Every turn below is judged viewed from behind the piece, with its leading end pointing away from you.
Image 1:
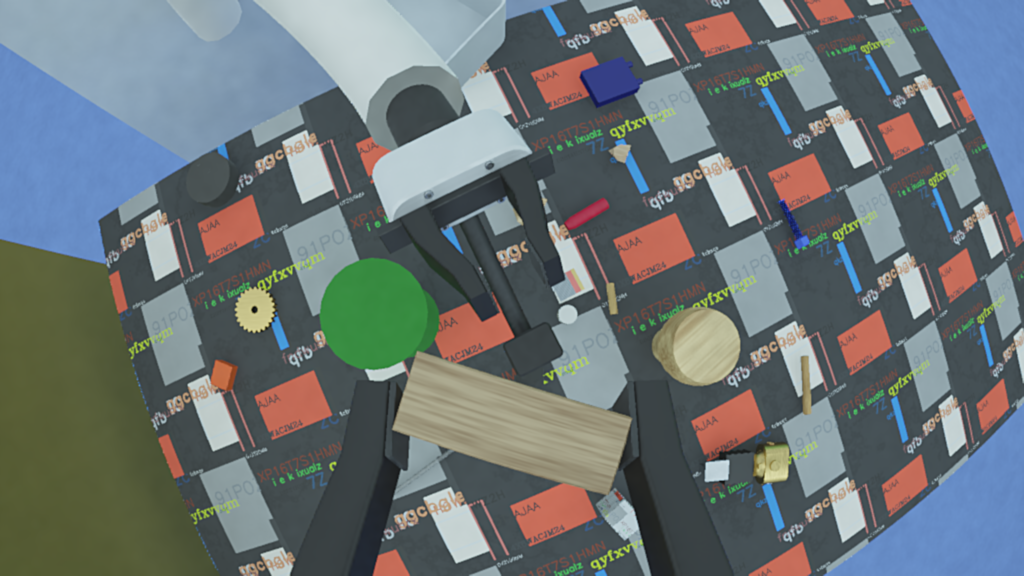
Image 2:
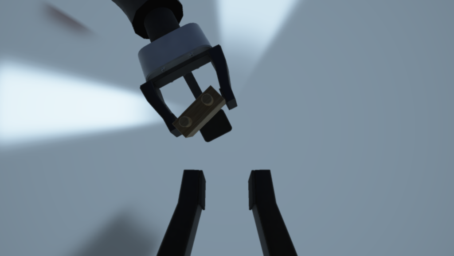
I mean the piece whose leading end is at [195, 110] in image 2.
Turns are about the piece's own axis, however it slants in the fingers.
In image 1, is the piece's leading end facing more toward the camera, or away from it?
away
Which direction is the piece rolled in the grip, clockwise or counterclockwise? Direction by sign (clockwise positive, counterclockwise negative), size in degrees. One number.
17.5
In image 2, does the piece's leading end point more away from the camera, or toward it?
toward
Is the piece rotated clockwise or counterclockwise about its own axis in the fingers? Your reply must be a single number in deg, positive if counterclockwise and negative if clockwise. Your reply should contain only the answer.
-17.5
